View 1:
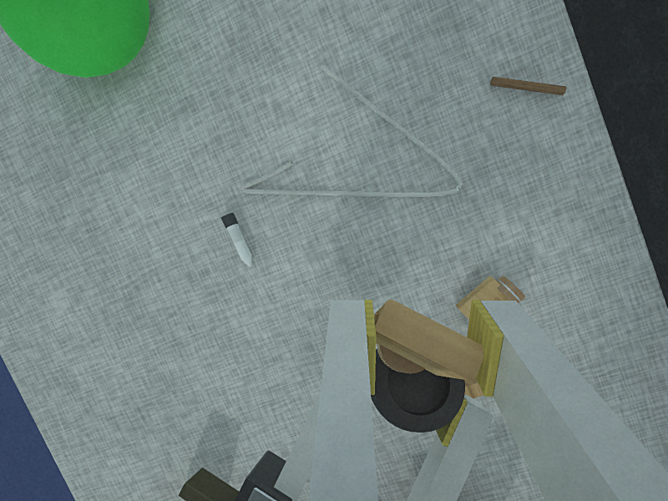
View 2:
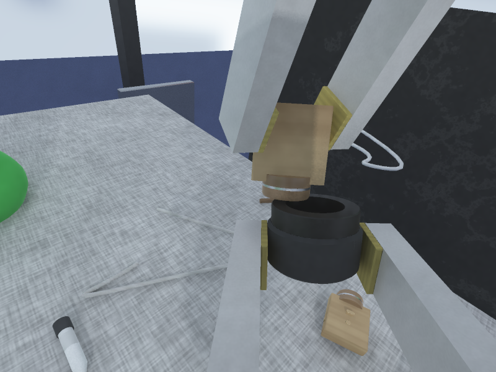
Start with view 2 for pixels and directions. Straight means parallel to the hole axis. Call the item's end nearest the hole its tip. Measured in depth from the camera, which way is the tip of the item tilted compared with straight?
Toward the camera
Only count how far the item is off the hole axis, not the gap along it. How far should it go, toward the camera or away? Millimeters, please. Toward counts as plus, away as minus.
+7.9 mm
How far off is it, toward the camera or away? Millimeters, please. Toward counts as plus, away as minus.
-7.9 mm
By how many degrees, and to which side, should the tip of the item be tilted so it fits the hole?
3° to the right
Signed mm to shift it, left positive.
-11.9 mm
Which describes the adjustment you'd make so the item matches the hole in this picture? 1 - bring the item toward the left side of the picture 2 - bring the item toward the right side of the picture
2
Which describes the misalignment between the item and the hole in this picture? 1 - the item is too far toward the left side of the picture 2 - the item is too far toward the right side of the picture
1
